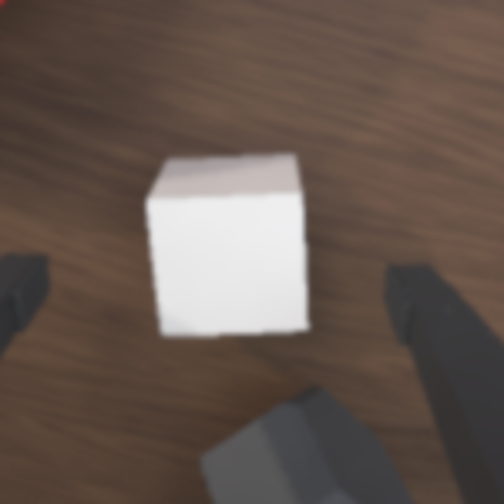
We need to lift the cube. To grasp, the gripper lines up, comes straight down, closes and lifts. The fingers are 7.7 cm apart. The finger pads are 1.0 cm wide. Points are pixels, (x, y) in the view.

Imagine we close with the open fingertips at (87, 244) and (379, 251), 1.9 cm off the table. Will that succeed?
Yes
